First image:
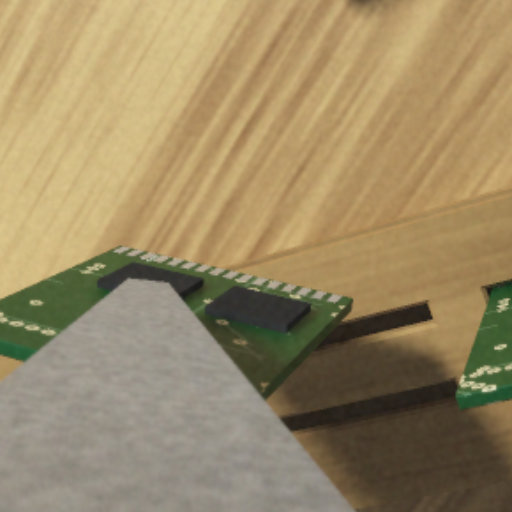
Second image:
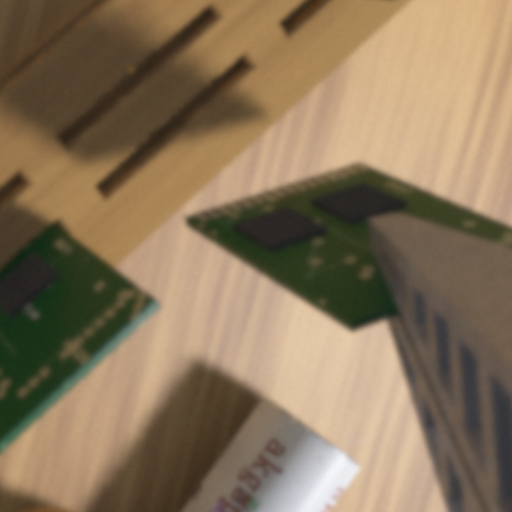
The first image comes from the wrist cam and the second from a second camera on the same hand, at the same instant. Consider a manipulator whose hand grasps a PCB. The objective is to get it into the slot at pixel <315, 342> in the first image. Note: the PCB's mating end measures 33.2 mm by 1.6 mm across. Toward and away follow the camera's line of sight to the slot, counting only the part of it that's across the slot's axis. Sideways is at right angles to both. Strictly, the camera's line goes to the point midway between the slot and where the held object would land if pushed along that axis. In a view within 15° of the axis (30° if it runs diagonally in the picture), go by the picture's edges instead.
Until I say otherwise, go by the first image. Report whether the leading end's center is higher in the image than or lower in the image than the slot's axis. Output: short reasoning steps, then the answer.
Leading end at (231, 276), slot at (315, 342)
Gap along the axis ≈ 13.3 mm
Pushed straight in, it lands at (260, 251)
Its miss has a component of 83.8 px up in the image
Scale that way ≈ 6.8 px/mm
Offset = 83.8 / 6.8 = 12.3 mm
So: higher

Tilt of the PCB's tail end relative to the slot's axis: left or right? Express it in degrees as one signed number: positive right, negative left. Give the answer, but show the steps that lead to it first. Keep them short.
Leading end at (231, 276)
10 mm back along its center line: (205, 293)
If it were straight, that would be at (207, 297)
The difference has a component of 1.3 px left
At about 7.55 px/mm, that's 1.3 / 7.55 = 0.2 mm
Its tail end leans asin(0.2 / 10) = 1° that way, so its leading end points right
So: -1

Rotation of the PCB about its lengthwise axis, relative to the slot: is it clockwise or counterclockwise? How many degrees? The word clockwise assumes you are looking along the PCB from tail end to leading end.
clockwise, 27°
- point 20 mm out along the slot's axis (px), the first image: (277, 392)
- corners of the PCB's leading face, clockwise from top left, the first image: (120, 245), (353, 298), (351, 310), (119, 256)
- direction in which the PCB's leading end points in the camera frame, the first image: [0.38, -0.02, 0.92]
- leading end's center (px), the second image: (273, 192)
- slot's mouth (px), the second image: (175, 125)
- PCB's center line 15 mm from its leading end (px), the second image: (327, 220)
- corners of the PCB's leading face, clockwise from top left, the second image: (183, 216), (358, 161), (358, 170), (184, 225)
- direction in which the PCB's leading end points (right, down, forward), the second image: [-0.37, -0.25, 0.90]
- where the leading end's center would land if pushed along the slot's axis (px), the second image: (234, 174)
